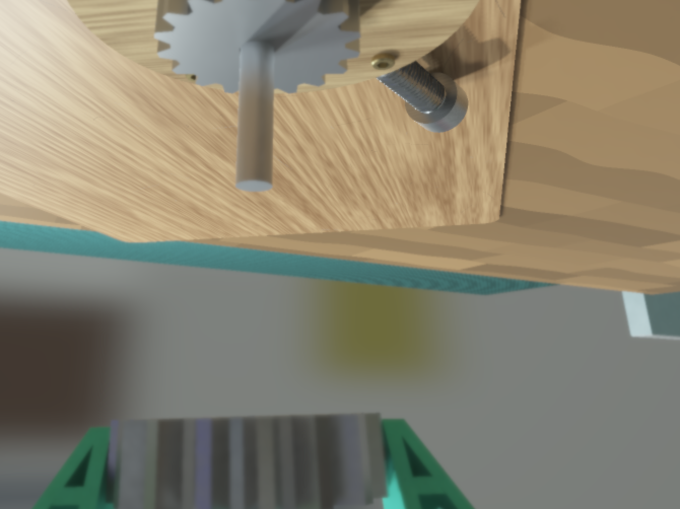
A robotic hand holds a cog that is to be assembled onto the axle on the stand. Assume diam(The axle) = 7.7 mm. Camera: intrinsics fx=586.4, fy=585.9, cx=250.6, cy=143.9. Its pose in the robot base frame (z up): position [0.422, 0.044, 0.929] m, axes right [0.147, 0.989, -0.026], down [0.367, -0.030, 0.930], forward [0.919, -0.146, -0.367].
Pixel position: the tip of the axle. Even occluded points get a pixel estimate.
[253, 186]
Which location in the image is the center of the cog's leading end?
[246, 416]
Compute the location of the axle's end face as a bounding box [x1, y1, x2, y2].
[235, 180, 272, 191]
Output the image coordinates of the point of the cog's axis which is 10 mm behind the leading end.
[248, 481]
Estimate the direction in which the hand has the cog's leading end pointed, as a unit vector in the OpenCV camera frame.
[-0.03, -0.91, 0.42]
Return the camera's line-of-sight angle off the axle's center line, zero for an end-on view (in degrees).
73
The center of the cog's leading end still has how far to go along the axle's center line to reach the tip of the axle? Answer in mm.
43.4 mm
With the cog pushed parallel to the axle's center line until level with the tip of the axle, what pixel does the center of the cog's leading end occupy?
[252, 182]
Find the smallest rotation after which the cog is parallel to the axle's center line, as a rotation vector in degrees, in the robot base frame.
[3, 3, 0]
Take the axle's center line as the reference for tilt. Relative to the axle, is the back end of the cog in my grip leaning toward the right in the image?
Yes
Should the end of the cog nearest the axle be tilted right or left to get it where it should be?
right
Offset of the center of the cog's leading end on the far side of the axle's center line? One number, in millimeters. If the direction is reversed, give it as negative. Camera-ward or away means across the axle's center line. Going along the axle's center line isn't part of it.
-2.6
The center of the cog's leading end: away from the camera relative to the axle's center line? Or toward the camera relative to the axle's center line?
toward
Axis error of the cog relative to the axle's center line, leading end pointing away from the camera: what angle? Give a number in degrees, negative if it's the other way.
3
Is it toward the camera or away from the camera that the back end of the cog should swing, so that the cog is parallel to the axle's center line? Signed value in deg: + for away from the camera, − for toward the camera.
3
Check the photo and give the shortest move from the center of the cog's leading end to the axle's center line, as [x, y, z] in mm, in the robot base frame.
[2.6, -0.2, 0.0]
